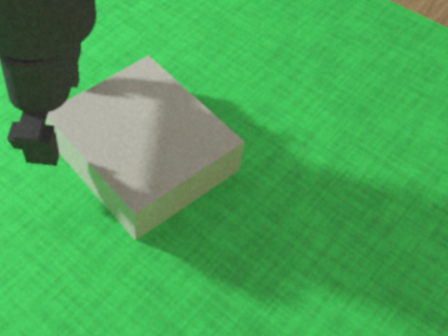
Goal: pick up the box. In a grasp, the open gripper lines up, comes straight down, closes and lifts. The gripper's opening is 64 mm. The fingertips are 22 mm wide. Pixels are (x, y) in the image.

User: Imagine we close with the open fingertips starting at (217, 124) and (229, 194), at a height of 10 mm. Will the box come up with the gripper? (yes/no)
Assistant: no
